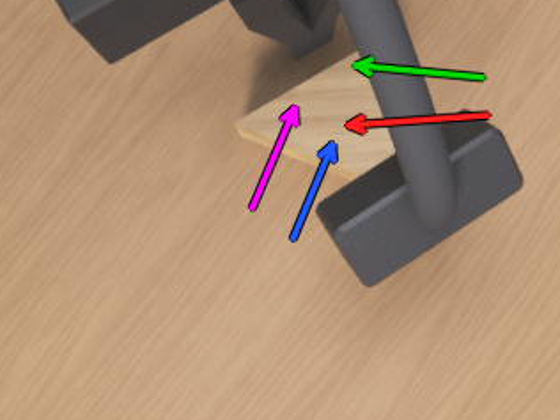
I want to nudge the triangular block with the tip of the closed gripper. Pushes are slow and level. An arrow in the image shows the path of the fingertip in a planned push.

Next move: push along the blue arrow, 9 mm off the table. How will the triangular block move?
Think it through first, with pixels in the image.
The push goes from [293, 238] to [332, 144].
In the image, it goes mostly up.
The center of mass is at [340, 122].
The push's line passes through the center of mass.
Pushing up, through the center of mass, slides it with almost no turn.
Answer: It slides along with almost no turn.
